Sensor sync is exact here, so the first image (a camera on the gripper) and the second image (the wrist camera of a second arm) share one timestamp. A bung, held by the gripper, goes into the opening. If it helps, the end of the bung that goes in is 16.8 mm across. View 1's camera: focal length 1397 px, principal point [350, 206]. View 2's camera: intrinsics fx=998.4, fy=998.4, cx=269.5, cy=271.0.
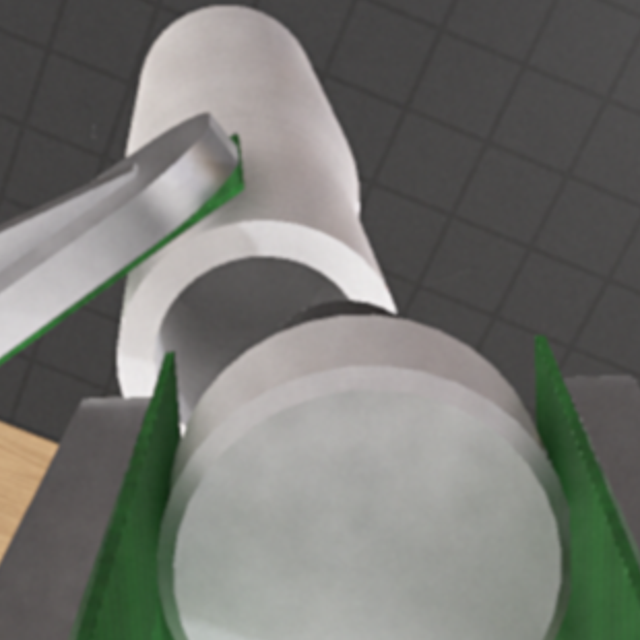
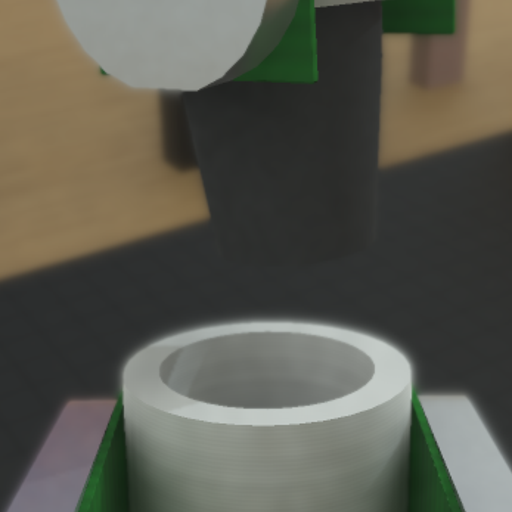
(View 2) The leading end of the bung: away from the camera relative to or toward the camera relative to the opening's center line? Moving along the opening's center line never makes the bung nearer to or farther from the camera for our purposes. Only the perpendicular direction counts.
Away

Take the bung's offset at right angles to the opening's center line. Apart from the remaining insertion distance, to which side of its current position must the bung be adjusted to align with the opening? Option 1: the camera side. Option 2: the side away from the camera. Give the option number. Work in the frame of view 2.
1

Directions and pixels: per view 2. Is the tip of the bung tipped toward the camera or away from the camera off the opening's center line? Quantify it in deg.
Away, 1°

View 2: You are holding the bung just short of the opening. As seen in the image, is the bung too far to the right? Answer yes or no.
Yes

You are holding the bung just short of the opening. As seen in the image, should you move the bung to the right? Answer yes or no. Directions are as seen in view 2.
No

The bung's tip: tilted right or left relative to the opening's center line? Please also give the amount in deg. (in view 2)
Right, 5°

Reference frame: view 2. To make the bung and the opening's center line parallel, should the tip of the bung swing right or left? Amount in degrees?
Left, 5°
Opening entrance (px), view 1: [261, 357]
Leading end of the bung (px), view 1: [346, 384]
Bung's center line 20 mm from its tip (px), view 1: [358, 490]
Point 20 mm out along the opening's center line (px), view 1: [275, 463]
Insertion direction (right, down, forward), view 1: [-0.11, -0.27, 0.96]
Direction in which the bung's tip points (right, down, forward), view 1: [-0.04, -0.21, 0.98]
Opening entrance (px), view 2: [267, 366]
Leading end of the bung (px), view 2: [296, 243]
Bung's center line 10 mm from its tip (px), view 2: [285, 127]
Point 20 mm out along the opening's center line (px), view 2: [263, 123]
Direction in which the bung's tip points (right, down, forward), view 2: [0.10, 0.95, 0.28]
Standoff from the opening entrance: 9.0 mm
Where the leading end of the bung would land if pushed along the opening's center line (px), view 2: [296, 343]
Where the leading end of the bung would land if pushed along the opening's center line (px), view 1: [335, 342]
